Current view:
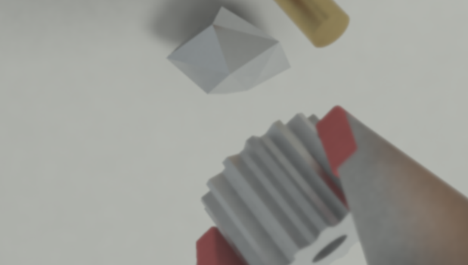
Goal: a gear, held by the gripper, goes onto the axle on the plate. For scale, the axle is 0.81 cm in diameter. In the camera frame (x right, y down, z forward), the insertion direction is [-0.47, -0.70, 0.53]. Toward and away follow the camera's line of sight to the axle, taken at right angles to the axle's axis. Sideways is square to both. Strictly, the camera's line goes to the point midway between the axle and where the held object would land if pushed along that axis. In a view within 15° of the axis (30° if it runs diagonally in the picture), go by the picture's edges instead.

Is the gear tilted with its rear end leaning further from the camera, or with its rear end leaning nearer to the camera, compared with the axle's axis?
Further
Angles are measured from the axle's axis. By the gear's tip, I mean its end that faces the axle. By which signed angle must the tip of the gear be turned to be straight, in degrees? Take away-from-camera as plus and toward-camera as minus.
+4°
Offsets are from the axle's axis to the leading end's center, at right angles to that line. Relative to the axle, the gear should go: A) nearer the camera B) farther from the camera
A
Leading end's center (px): [261, 164]
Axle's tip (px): [330, 30]
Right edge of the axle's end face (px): [349, 16]
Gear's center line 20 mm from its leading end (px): [322, 239]
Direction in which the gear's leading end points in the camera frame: [-0.53, -0.70, 0.48]
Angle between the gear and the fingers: 41 deg
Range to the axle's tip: 12.1 cm
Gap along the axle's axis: 0.30 cm
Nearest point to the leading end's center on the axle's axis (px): [341, 41]
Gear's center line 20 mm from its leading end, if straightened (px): [316, 241]
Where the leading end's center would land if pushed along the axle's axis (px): [253, 153]
